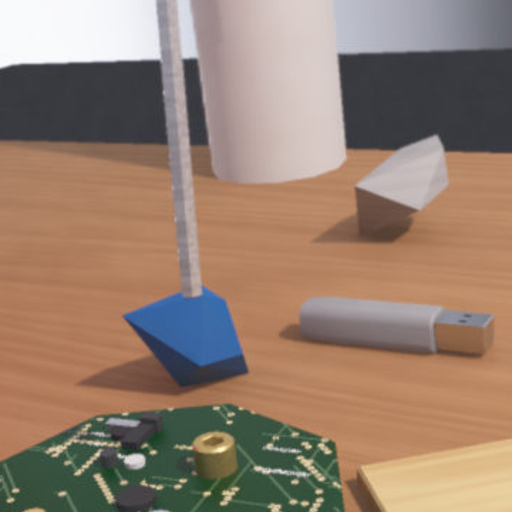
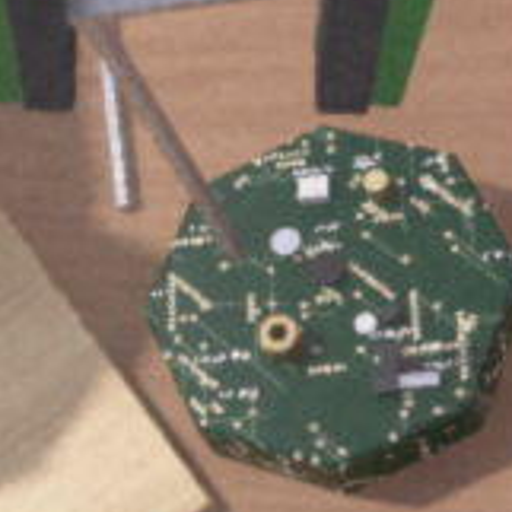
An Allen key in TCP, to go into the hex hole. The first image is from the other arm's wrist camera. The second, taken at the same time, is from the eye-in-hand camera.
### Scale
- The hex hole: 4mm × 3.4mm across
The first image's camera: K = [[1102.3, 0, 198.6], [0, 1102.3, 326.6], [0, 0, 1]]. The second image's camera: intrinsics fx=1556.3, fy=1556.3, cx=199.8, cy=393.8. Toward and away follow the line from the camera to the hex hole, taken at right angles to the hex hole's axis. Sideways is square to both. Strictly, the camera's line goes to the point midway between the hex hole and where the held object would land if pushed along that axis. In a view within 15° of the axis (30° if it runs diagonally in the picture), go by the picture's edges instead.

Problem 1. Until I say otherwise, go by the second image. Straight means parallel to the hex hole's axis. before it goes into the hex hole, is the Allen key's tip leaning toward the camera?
no

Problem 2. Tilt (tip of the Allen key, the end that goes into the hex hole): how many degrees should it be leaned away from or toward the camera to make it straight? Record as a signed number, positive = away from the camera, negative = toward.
-6°

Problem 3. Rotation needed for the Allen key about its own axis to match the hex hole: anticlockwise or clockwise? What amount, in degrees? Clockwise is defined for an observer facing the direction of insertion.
Hard to tell from this view: probably between 27 degrees clockwise and 7 degrees anticlockwise. A closer look or another angle would help.
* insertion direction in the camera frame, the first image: [0.12, 0.92, 0.37]
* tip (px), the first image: [192, 295]

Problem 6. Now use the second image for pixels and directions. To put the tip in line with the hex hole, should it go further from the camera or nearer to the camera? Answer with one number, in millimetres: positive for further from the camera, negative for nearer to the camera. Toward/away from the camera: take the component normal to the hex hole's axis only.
-2
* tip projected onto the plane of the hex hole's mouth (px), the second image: [273, 322]
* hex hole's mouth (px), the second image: [277, 332]
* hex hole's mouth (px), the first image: [212, 440]
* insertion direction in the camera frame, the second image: [0.25, 0.36, 0.90]
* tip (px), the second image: [238, 254]
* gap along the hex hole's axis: 28 mm
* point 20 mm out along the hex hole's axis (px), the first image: [198, 334]
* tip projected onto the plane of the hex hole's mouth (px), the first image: [212, 446]
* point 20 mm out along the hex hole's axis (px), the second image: [253, 285]
